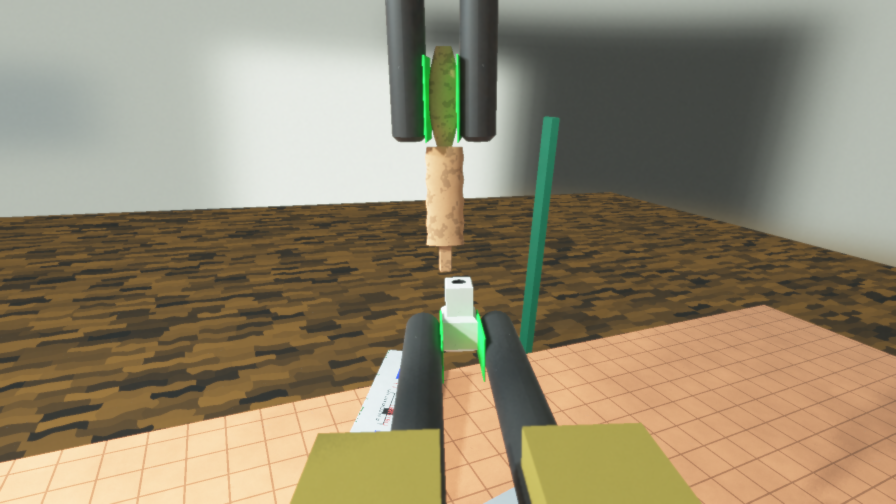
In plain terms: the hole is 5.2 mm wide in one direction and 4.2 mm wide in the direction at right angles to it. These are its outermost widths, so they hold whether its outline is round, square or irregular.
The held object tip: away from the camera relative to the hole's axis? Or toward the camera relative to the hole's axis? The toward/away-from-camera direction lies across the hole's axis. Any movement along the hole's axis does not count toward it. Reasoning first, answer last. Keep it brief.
Tip at [445, 270], hole at [458, 282]
Gap along the axis ≈ 0.4 mm
Pushed straight in, it lands at [445, 271]
Its miss has a component of 10.3 px away from the camera
Scale that way ≈ 1.06 px/mm
Offset = 10.3 / 1.06 = 9.7 mm
So: Away
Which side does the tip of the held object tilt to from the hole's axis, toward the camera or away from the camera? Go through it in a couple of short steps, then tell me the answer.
If it were straight, the held object would be seen about 69° from end-on
It's seen about 76° from end-on
Its tail end leans 76 - 69 = 7° away from the camera, so its tip points toward the camera
So: Toward
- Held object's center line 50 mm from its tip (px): [444, 126]
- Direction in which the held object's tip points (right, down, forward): [0.01, 0.98, 0.21]
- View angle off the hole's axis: 68°
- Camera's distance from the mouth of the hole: 16.4 cm
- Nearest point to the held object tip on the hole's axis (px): [458, 281]
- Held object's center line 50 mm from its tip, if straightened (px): [443, 126]
